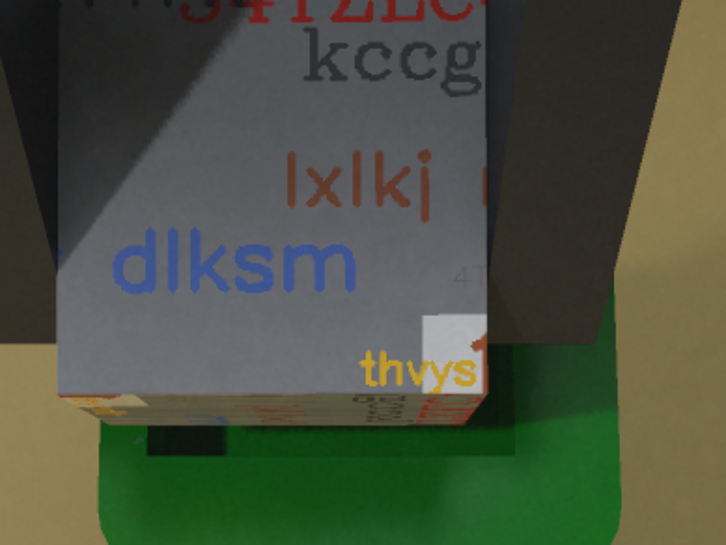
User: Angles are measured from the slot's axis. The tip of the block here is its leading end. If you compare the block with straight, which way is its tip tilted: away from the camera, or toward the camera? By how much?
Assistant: Away from the camera, 6 degrees
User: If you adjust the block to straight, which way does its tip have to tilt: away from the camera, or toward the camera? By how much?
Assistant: Toward the camera, 6 degrees
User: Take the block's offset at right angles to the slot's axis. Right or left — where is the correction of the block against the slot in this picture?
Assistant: Right
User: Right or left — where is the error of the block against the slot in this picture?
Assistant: Left
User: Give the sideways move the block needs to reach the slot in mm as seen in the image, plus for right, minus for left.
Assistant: +5 mm
